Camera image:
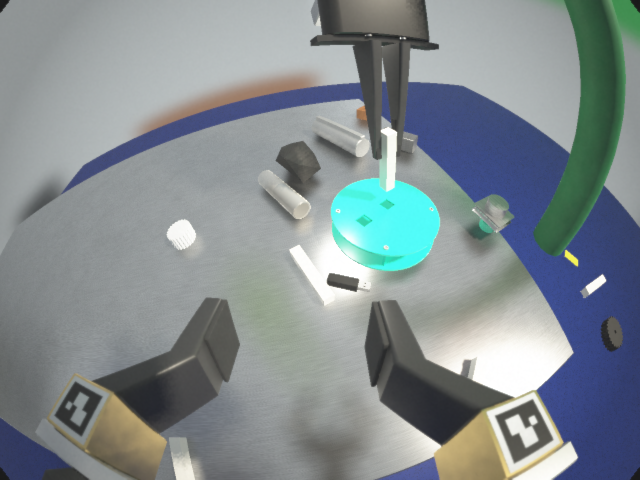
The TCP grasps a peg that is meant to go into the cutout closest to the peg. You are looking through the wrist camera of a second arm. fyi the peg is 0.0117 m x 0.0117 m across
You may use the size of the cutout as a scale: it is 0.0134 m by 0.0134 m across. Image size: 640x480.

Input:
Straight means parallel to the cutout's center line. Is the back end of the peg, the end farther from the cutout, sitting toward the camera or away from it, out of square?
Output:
Toward the camera
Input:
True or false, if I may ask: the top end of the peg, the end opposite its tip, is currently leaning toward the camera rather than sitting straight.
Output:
True
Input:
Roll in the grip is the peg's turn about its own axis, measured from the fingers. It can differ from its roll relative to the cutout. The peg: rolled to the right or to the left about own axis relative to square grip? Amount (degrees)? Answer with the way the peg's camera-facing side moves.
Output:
Can't tell exactly from this view: probably between 9° left and 26° right. A closer look or another angle would help.
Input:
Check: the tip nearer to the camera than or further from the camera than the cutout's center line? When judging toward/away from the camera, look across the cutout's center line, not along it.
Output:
Further
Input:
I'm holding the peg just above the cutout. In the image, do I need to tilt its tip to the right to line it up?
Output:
No
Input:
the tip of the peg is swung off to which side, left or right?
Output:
right
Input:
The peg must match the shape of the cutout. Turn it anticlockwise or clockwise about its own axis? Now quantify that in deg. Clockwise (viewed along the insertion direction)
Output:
Hard to tell from this view: somewhere between 16° clockwise and 20° anticlockwise. I'd look again from closer, or from another side.
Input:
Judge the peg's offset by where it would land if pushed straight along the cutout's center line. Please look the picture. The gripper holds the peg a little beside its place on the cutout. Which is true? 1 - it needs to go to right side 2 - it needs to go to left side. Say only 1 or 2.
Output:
1
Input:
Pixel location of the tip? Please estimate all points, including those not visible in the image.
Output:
(386, 187)
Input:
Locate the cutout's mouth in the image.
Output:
(387, 204)
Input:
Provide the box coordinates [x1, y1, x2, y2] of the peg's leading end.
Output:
[379, 182, 394, 192]
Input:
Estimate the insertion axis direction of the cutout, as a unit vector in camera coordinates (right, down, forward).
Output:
[0.07, 0.65, 0.76]
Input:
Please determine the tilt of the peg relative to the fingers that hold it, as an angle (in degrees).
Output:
17°
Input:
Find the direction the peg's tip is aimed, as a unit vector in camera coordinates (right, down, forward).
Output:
[0.16, 0.59, 0.79]
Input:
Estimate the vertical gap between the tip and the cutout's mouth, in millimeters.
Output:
19.1 mm
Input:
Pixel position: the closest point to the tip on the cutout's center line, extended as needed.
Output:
(389, 190)
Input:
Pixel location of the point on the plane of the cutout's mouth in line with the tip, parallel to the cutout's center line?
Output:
(385, 200)
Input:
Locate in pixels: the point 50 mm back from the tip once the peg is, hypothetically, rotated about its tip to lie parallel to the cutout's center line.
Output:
(391, 147)
